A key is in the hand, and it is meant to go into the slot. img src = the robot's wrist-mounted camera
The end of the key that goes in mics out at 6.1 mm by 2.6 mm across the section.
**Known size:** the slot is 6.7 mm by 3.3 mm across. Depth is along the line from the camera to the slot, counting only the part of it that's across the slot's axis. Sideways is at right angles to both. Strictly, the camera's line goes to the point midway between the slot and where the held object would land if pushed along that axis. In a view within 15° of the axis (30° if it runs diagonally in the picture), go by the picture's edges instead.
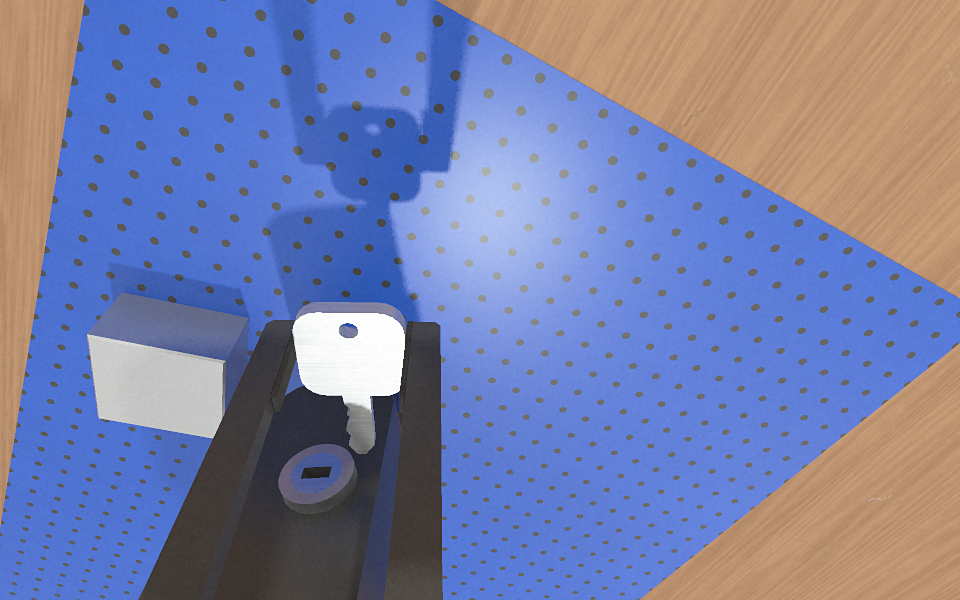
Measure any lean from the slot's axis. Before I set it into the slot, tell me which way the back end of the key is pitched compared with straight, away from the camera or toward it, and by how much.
Toward the camera by 4°

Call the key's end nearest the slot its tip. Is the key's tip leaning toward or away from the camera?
It's leaning away from the camera.

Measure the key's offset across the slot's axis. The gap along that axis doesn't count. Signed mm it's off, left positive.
-11.5 mm

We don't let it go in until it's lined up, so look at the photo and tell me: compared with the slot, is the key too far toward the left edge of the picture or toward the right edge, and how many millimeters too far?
Toward the right edge, 11.5 mm

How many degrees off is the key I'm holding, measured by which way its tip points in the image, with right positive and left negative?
-7°

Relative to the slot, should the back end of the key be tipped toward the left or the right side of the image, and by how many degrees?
Toward the left side, 7 degrees
